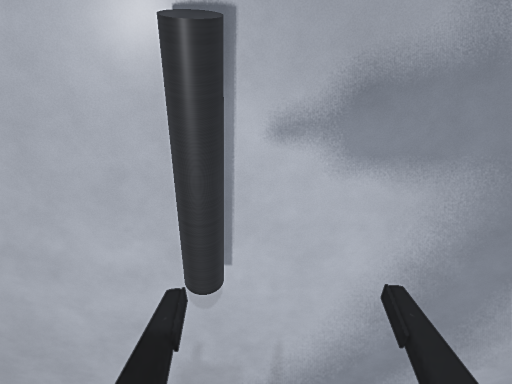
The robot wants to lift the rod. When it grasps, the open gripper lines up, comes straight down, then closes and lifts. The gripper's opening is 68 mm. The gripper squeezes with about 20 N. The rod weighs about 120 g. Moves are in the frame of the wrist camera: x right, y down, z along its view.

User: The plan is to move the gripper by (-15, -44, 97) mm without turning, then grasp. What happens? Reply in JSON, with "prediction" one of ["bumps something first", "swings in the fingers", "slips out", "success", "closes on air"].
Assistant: {"prediction": "bumps something first"}

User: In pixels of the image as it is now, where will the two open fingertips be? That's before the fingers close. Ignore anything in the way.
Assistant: (195, 177) and (302, 176)

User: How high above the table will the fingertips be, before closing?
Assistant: 10 mm
